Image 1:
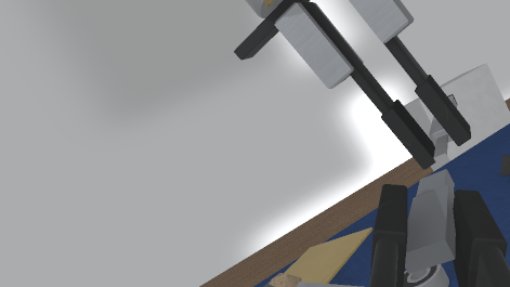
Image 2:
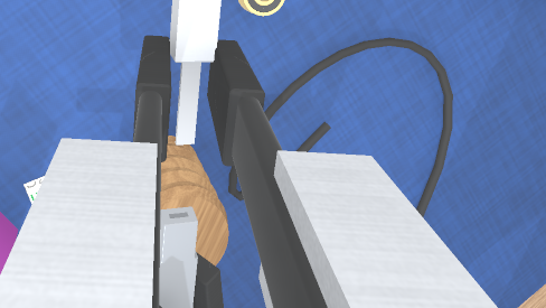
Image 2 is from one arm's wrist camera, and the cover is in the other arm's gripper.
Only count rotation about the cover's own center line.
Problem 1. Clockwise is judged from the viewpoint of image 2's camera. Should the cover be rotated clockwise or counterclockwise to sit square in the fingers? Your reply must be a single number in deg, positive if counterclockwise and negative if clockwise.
31
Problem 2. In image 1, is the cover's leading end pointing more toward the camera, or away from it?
Away
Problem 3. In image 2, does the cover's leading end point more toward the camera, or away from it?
Toward
